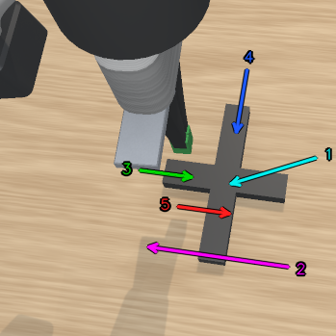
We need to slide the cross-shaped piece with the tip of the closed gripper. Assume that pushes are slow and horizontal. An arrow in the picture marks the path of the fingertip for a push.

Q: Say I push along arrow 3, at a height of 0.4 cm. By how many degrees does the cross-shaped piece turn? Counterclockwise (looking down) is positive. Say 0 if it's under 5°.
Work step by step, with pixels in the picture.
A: The push goes from [140, 170] to [191, 177].
In the picture, it goes mostly right.
The center of mass is at [225, 181].
The push's line passes through the center of mass.
Pushing right, through the center of mass, slides it with almost no turn.
Answer: 0
